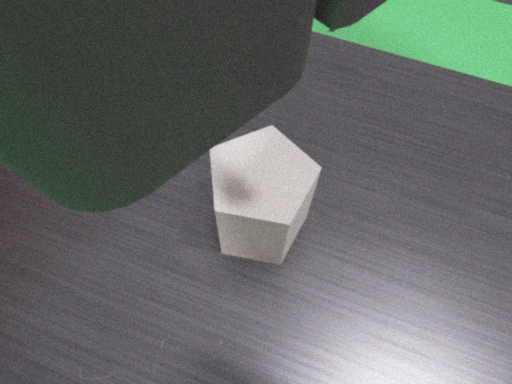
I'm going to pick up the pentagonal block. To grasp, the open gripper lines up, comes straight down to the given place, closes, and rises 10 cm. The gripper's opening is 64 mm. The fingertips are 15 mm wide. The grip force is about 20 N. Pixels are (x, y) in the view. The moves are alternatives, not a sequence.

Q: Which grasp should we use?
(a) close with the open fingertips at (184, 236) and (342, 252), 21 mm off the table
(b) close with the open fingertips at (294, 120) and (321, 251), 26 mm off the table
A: (a)
